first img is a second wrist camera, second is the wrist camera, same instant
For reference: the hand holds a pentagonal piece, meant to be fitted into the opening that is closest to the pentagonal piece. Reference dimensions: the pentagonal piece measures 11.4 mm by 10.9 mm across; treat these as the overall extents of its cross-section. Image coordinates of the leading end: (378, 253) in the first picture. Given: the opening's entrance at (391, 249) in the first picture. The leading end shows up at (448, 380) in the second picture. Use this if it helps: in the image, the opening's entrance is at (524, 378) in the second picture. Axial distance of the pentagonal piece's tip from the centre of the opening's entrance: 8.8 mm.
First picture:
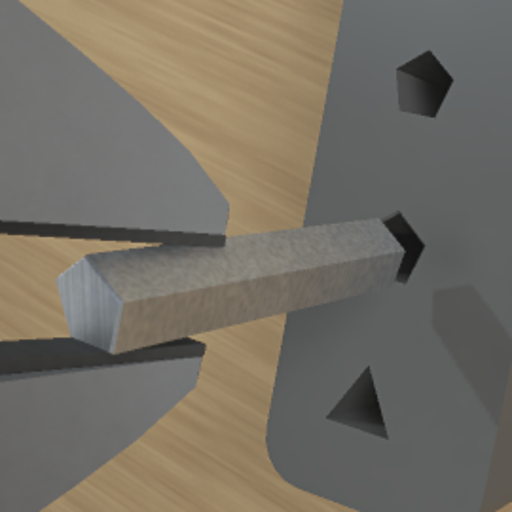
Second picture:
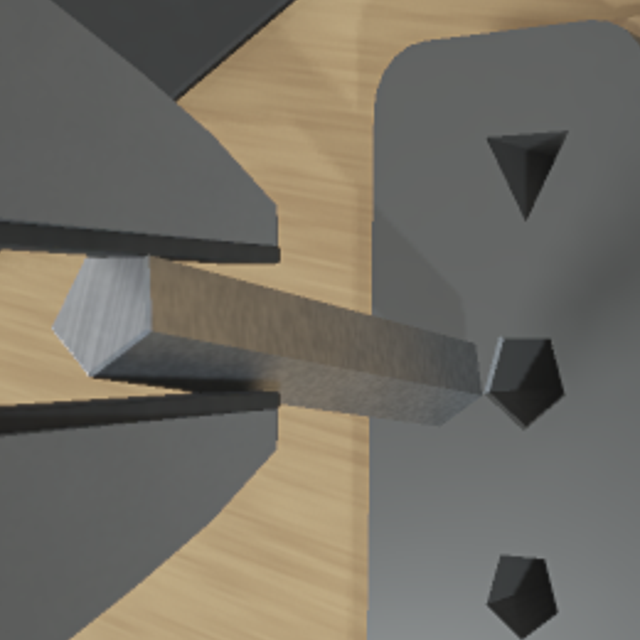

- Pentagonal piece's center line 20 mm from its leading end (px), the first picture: (269, 273)
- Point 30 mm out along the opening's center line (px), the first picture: (247, 242)
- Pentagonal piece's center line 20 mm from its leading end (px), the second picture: (319, 353)
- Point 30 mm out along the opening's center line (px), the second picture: (326, 388)
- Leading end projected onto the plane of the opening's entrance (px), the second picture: (497, 378)
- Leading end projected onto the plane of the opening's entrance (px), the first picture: (412, 254)
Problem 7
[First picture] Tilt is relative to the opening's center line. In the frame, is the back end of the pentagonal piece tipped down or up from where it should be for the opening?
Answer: down
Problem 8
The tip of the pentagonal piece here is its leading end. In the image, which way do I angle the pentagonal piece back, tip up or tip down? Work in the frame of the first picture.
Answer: Tip down
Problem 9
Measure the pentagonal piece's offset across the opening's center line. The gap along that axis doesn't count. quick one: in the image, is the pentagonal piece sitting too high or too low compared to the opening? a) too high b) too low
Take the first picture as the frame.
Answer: b
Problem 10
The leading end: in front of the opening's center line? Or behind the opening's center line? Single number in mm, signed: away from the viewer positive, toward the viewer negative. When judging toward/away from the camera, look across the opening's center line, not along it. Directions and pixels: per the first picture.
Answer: -4
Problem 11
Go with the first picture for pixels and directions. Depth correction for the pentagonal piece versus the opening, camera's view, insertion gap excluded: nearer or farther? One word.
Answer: farther
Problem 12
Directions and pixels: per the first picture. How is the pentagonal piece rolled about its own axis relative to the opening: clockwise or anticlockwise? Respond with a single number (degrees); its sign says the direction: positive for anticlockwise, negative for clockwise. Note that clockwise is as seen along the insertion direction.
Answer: 0
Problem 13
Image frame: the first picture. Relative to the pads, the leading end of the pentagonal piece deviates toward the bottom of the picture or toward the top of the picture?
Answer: Up
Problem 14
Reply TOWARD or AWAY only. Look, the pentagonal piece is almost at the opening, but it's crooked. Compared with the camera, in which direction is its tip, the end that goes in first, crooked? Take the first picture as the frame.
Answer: TOWARD
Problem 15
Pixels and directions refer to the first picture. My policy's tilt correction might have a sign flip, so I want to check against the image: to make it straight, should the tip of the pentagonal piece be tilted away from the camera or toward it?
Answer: The tip should be tilted away from the camera.
